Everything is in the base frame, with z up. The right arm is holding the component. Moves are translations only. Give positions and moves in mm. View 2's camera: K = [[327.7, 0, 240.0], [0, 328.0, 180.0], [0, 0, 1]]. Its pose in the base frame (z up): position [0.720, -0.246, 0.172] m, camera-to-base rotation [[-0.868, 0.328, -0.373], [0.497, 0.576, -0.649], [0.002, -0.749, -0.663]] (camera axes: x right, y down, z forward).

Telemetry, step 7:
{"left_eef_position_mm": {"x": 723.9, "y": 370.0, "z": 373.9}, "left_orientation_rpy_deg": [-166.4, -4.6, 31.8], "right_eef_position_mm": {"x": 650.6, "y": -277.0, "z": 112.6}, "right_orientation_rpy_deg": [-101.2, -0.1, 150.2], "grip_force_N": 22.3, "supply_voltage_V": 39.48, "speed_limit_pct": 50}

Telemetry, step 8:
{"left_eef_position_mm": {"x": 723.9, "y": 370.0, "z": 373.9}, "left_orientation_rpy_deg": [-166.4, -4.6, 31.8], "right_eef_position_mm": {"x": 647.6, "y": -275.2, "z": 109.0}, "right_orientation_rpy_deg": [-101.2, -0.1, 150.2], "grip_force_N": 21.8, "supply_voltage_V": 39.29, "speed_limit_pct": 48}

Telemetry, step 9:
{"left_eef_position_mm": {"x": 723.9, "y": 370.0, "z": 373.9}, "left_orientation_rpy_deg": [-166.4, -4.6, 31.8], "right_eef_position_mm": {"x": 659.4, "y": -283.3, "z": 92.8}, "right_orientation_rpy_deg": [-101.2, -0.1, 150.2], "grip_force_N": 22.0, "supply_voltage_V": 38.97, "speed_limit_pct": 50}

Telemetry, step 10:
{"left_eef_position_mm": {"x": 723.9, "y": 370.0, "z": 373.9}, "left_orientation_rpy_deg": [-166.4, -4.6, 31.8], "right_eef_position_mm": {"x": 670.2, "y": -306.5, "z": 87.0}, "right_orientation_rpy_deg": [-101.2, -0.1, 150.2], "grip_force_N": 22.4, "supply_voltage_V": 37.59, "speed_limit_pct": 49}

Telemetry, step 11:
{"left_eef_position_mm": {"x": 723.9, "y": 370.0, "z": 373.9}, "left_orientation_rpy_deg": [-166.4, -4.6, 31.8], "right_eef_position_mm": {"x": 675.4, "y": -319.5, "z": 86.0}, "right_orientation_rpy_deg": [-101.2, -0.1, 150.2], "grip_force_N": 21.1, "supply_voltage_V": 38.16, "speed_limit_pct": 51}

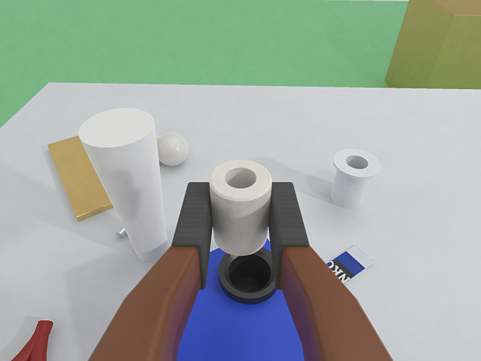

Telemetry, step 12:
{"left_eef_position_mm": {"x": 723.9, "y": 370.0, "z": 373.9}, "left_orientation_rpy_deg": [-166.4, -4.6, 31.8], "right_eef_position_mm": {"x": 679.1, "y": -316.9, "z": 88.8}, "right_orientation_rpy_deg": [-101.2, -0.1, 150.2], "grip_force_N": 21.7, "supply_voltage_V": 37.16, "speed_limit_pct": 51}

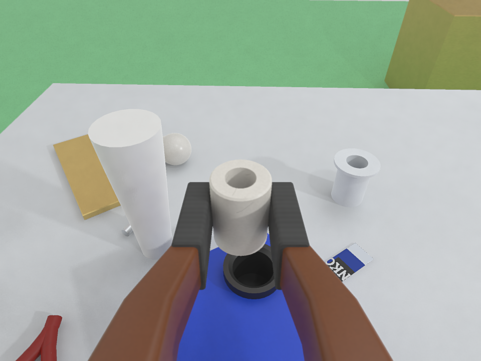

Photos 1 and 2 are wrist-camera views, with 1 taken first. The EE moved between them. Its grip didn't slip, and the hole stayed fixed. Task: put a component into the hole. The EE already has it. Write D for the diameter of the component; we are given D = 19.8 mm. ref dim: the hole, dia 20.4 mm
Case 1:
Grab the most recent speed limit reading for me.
51%

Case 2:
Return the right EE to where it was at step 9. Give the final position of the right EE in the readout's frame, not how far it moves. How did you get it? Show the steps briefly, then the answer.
Now at {"x": 679.1, "y": -316.9, "z": 88.8}
Move by {"x": -19.7, "y": 33.6, "z": 4.0}
x: 679.1 - 19.7 = 659.4
y: -316.9 + 33.6 = -283.3
z: 88.8 + 4.0 = 92.8
Answer: {"x": 659.4, "y": -283.3, "z": 92.8}

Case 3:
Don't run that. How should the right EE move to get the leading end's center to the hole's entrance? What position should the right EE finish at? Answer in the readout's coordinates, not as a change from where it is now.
{"x": 666.4, "y": -326.3, "z": 46.7}
